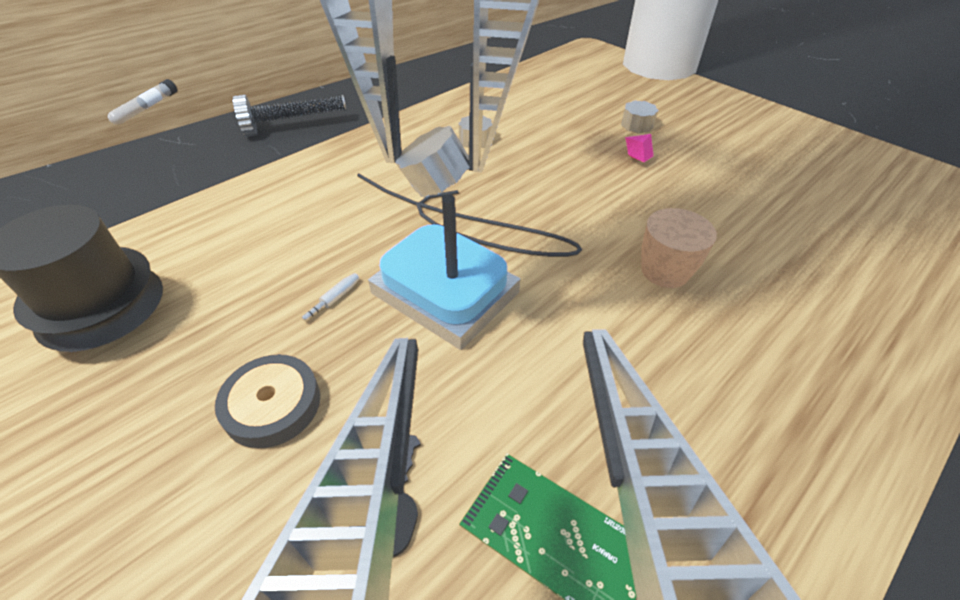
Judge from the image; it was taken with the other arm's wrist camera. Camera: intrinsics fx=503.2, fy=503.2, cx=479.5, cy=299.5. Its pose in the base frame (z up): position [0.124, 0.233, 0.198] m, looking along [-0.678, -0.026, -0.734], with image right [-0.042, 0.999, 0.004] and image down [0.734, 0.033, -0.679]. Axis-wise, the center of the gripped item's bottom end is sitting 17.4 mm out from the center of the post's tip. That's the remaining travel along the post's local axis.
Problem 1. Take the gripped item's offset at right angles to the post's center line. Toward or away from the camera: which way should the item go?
Away from the camera
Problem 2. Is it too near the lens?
Yes
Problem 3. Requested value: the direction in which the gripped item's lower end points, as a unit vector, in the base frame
[0.06, 0.48, -0.87]
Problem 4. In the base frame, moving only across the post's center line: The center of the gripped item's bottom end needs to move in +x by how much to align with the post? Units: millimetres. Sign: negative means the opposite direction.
-9.4
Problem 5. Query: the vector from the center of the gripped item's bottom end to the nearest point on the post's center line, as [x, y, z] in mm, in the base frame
[-9.4, 0.4, 0.0]
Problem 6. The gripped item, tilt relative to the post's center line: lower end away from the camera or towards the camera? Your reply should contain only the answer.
Towards
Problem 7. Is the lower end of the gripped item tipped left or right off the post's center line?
Right
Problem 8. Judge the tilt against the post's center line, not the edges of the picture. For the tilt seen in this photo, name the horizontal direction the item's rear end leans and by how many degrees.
Left, 28°
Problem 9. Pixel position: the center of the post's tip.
(448, 198)
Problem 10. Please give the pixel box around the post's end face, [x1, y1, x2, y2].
[441, 194, 455, 202]
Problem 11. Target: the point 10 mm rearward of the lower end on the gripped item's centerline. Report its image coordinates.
(429, 155)
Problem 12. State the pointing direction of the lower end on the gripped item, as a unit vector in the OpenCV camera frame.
[0.48, 0.65, 0.59]
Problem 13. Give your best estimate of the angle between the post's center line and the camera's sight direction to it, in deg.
54 degrees
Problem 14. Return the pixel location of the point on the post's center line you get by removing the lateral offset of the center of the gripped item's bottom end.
(446, 163)
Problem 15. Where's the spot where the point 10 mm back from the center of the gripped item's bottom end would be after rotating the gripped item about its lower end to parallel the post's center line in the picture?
(442, 153)
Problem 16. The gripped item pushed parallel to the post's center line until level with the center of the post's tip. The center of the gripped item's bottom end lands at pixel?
(445, 212)
